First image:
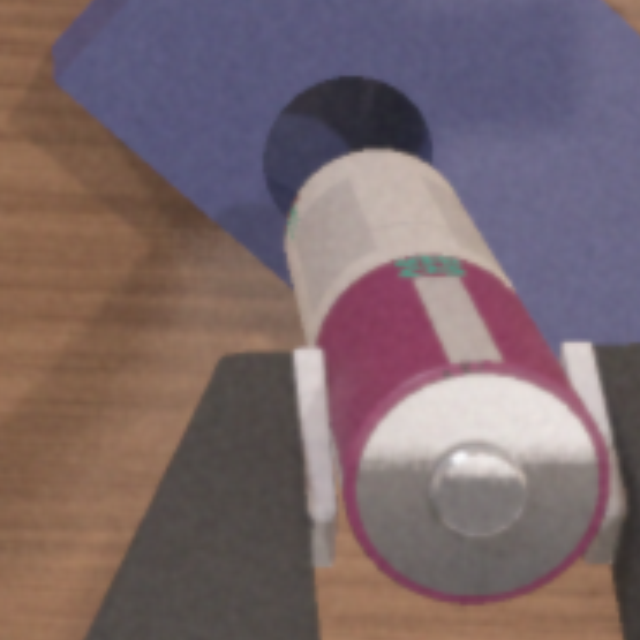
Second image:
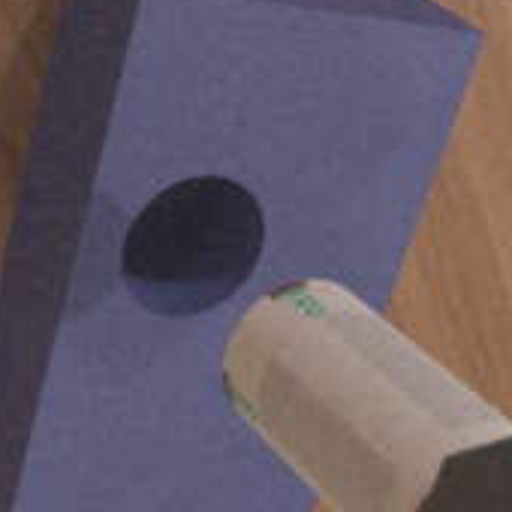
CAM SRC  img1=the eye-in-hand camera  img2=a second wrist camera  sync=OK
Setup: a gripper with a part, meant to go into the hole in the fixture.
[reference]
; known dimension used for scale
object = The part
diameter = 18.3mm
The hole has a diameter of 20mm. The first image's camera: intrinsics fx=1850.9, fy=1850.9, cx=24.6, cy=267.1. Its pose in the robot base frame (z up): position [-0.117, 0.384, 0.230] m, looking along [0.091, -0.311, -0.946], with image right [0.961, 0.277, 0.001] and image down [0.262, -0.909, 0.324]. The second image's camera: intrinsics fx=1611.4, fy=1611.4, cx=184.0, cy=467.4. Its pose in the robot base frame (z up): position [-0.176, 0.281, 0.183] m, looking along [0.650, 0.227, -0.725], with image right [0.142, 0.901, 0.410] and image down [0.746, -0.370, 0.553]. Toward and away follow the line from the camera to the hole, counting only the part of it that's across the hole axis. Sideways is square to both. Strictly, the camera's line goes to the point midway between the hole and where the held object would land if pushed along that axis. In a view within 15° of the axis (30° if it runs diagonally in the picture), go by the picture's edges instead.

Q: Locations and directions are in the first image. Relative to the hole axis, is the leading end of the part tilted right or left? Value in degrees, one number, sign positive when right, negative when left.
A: 2
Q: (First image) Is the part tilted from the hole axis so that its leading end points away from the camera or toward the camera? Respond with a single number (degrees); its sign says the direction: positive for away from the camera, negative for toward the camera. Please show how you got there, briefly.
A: Leading end at (374, 236)
50 mm back along its center line: (445, 409)
If it were straight, that would be at (491, 436)
The difference has a component of 44.2 px toward the camera
At about 11.79 px/mm, that's 44.2 / 11.79 = 3.7 mm
Its back end leans asin(3.7 / 50) = 4° that way, so its leading end points away from the camera
So: 4
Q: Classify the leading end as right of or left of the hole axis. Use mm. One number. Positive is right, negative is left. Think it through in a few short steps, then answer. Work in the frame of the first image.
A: Leading end at (374, 236), hole at (347, 159)
Gap along the axis ≈ 29.2 mm
Pushed straight in, it lands at (329, 159)
Its miss has a component of 15.8 px left
Scale that way ≈ 8.64 px/mm
Offset = 15.8 / 8.64 = 1.8 mm
So: -1.8
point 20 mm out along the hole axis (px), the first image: (378, 209)
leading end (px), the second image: (294, 353)
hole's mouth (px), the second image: (194, 248)
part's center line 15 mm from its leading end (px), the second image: (361, 414)
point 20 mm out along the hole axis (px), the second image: (264, 325)
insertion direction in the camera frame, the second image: [-0.41, -0.55, 0.72]
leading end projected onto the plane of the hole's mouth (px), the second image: (187, 236)
